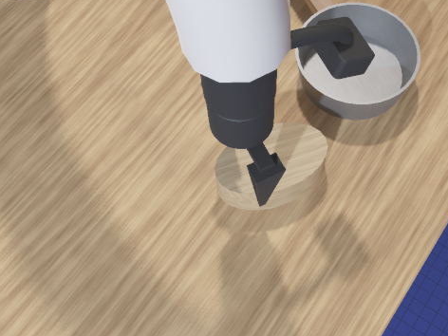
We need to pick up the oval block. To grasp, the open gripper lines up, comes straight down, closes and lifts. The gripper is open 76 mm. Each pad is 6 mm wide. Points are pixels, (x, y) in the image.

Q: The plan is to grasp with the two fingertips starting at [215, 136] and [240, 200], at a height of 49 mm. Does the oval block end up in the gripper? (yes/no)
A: no
